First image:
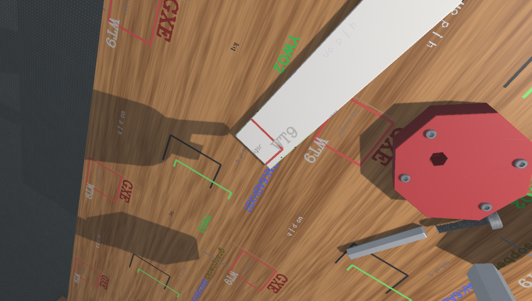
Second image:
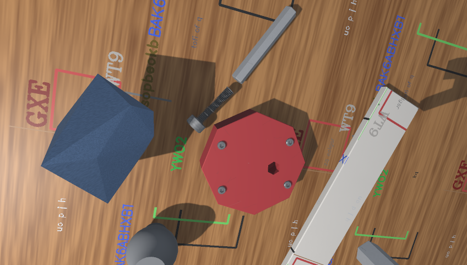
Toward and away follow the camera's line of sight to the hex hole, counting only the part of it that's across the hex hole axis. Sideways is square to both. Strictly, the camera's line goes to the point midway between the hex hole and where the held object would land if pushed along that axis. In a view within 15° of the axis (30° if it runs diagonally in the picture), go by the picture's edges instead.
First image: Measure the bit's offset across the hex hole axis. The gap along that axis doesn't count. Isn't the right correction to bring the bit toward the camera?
No
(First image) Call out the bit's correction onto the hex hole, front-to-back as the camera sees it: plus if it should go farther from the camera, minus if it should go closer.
+4 mm
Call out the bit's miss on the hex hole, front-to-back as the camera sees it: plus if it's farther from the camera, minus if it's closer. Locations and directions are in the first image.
-4 mm
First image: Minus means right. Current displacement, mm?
1 mm
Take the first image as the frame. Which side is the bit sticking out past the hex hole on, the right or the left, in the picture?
left
